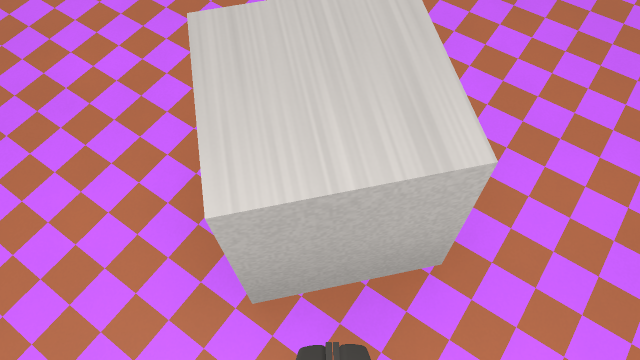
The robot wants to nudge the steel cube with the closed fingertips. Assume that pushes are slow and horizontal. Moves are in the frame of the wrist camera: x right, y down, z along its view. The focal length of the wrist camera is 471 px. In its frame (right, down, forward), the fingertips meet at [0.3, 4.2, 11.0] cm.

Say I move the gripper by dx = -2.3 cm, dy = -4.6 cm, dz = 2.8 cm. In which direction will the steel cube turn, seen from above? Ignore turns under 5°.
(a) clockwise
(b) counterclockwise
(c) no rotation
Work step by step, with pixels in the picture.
The push goes from [332, 358] to [249, 165].
In the picture, it goes mostly up.
The center of mass is at [326, 151]. Projected to the push's height, it's at [326, 160].
The push's line passes left of the center of mass.
Pushing up, left of the center of mass, turns it clockwise.
Answer: a

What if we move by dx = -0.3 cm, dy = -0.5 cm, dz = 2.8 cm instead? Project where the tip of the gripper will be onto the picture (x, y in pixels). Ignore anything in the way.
[321, 303]

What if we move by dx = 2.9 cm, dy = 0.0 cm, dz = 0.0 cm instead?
[457, 358]

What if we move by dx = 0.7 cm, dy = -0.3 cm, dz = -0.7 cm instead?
[367, 355]

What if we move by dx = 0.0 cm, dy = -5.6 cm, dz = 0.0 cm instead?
[332, 116]
